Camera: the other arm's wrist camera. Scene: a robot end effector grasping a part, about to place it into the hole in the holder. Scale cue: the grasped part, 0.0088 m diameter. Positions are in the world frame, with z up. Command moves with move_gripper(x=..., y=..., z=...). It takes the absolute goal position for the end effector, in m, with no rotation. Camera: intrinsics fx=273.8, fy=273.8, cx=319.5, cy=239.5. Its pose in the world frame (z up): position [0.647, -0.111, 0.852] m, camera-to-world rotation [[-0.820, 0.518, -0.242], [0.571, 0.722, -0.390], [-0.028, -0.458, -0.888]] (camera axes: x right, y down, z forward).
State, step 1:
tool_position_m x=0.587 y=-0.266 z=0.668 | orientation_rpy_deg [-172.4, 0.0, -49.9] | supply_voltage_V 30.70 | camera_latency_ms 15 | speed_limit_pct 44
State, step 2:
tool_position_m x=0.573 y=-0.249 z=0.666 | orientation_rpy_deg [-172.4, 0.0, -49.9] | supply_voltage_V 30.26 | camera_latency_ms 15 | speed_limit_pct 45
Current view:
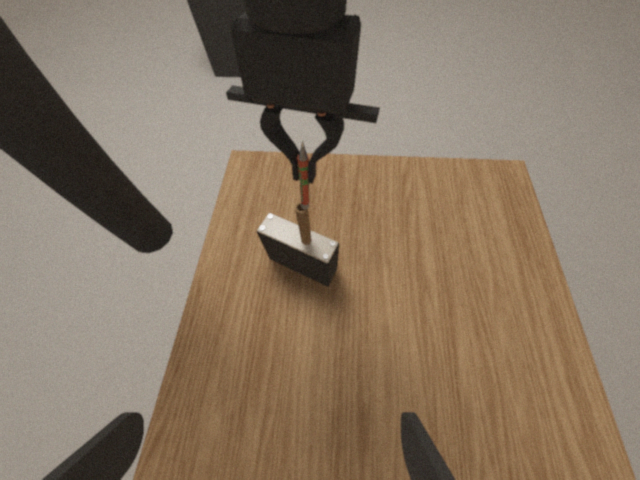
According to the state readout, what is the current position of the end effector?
x=0.573 y=-0.249 z=0.666

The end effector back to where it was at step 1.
move_gripper(x=0.587, y=-0.266, z=0.668)

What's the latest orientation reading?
[-172.4, 0.0, -49.9]

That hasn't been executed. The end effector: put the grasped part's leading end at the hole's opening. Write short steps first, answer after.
Now at x=0.573 y=-0.249 z=0.666
Move by x=0.004 y=-0.002 z=-0.001
x: 0.573 + 0.004 = 0.577
y: -0.249 - 0.002 = -0.251
z: 0.666 - 0.001 = 0.665
Final answer: move_gripper(x=0.577, y=-0.251, z=0.665)
